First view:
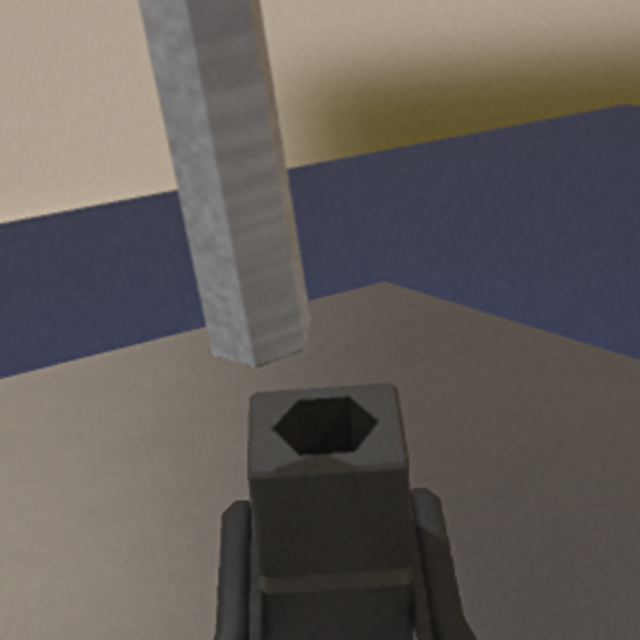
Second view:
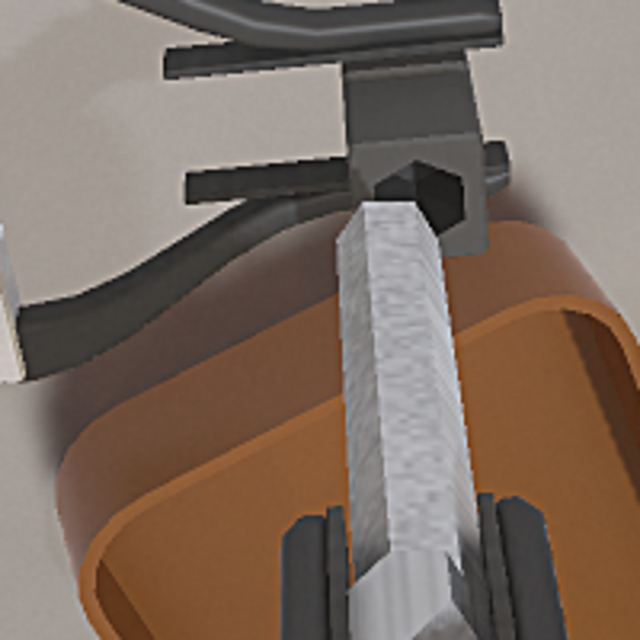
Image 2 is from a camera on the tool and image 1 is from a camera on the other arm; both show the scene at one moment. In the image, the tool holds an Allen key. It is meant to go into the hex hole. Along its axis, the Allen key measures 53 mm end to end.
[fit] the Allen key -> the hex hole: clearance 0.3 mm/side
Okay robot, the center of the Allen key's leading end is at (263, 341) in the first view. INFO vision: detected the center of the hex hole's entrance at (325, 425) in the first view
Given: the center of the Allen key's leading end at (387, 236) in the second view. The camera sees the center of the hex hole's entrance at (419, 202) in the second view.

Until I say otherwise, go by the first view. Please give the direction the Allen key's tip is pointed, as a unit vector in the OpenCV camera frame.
[0.14, 0.87, 0.48]

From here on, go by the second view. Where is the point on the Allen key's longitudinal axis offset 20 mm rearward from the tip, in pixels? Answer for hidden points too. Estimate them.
(400, 373)

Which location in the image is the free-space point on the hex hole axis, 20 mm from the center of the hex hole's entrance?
(437, 338)

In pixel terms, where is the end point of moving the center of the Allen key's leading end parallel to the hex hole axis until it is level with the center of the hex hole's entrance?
(379, 165)

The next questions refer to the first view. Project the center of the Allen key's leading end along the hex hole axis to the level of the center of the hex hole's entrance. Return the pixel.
(274, 452)

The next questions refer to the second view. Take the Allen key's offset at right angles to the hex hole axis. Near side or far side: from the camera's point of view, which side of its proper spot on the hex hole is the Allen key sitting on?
Near side

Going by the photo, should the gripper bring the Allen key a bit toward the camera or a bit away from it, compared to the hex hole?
A bit away from the camera, 5 mm.

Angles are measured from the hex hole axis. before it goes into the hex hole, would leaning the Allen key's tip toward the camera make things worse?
no

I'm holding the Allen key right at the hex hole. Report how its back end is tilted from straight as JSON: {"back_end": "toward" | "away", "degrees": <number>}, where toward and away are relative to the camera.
{"back_end": "toward", "degrees": 4}

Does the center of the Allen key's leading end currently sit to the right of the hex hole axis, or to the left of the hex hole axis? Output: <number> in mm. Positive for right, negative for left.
-3

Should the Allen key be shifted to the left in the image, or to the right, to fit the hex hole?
It should be shifted to the right.

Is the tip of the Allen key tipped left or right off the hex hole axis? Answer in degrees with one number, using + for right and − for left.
0

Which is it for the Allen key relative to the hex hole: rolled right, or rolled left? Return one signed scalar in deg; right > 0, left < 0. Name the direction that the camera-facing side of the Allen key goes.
-23

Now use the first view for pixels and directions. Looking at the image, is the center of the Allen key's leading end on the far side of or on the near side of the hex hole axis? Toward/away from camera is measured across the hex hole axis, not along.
near side

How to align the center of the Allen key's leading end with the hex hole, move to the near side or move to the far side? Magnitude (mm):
3 mm to the far side
